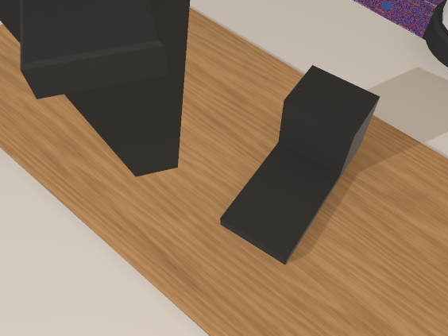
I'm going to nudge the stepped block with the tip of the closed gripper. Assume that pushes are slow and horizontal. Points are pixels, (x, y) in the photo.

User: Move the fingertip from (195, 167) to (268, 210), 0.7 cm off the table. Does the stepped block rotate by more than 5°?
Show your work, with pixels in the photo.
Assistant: In the photo, it goes mostly right.
The center of mass is at (314, 142). Projected to the push's height, it's at (311, 154).
The push's line passes below the center of mass.
Pushing right, below the center of mass, turns it counterclockwise.
Answer: Yes
